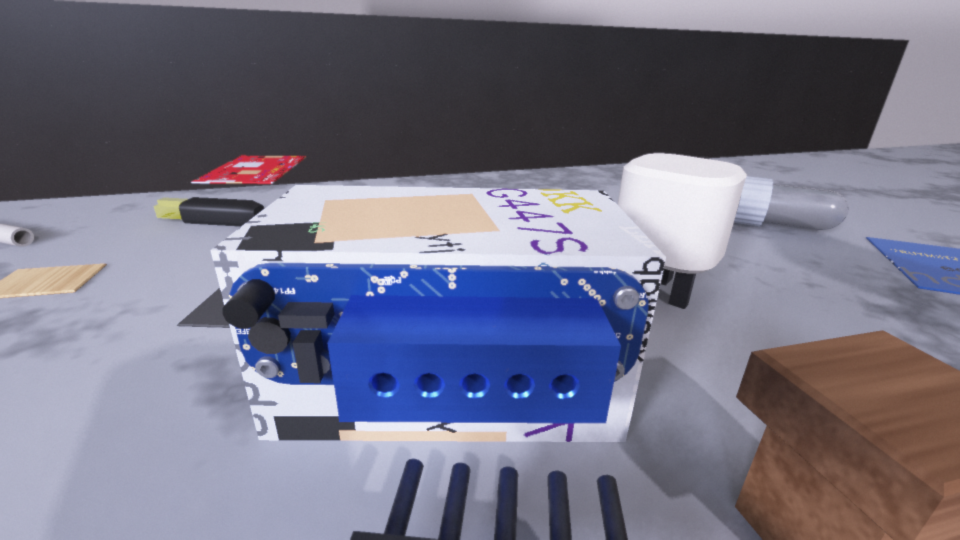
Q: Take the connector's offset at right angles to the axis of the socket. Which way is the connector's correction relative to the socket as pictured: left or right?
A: Left

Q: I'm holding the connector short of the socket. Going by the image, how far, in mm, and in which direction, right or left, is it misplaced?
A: 5.1 mm, right

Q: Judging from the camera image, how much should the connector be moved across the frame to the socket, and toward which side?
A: 5.1 mm toward the left

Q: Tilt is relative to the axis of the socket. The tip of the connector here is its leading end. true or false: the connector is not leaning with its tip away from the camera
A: false

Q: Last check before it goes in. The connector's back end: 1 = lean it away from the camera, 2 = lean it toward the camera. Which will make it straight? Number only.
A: 1

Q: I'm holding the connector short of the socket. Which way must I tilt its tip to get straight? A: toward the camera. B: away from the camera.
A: A

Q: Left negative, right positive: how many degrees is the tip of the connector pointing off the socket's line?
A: 7°

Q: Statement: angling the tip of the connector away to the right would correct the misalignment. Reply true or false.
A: false

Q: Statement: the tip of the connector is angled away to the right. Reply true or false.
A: true

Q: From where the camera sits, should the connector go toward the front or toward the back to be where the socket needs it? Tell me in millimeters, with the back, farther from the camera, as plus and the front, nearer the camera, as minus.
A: -10.3 mm

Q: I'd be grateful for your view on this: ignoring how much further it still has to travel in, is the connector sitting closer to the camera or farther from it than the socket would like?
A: farther
